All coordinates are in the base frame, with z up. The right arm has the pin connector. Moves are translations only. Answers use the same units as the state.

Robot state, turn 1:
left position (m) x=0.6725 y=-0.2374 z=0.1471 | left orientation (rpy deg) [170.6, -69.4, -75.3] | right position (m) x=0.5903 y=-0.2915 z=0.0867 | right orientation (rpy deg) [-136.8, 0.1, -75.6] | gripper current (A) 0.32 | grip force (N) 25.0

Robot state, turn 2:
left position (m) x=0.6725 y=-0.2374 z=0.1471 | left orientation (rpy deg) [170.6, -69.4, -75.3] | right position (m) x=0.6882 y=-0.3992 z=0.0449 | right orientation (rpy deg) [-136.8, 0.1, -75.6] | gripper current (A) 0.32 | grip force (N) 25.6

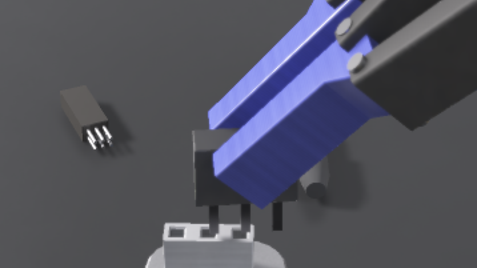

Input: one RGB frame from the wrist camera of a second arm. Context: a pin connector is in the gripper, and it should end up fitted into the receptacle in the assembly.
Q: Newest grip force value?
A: 25.6 N
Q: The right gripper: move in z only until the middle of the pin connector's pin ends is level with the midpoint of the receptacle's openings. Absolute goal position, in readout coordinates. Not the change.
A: x=0.6882 y=-0.3992 z=0.0429
